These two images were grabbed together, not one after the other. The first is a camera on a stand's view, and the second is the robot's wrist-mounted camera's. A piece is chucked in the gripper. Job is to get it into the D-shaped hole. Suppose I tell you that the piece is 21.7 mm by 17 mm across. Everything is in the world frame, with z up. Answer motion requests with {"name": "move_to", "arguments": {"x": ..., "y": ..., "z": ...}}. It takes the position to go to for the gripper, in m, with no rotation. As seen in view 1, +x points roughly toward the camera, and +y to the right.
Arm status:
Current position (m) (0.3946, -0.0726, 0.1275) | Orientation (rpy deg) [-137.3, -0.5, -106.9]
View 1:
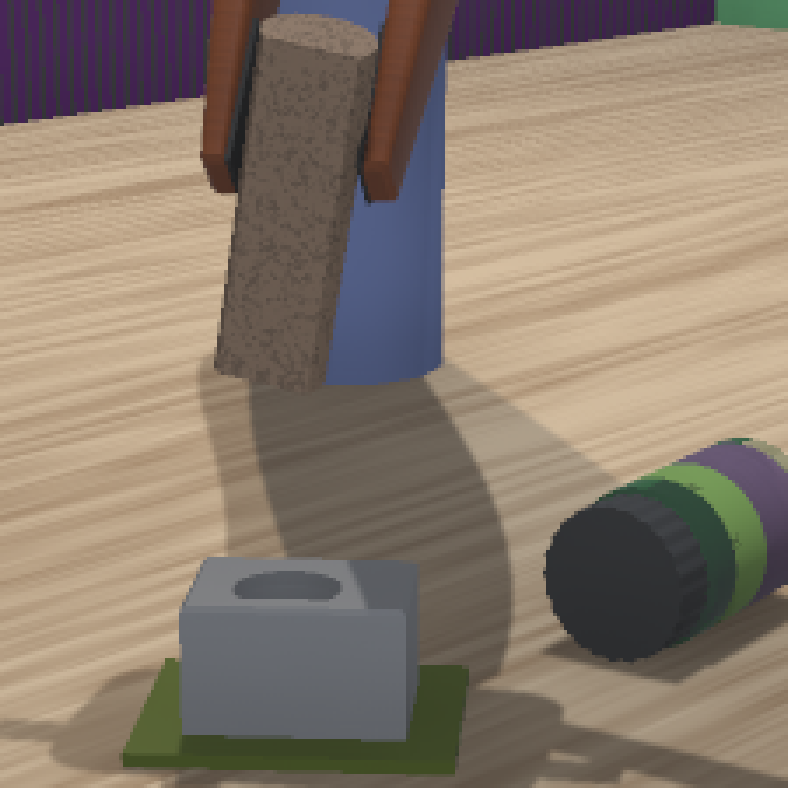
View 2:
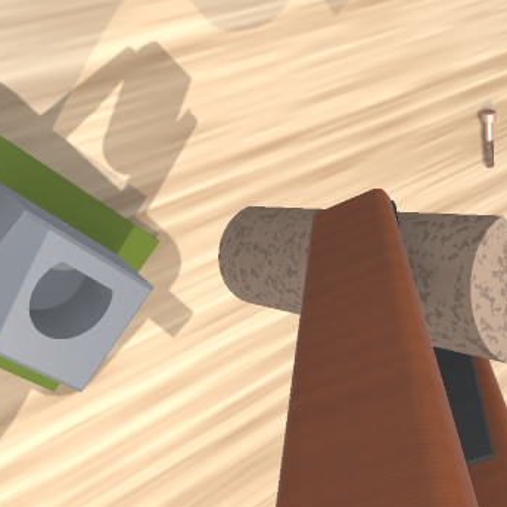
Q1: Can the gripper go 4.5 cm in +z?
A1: {"name": "move_to", "arguments": {"x": 0.3946, "y": -0.0726, "z": 0.1725}}
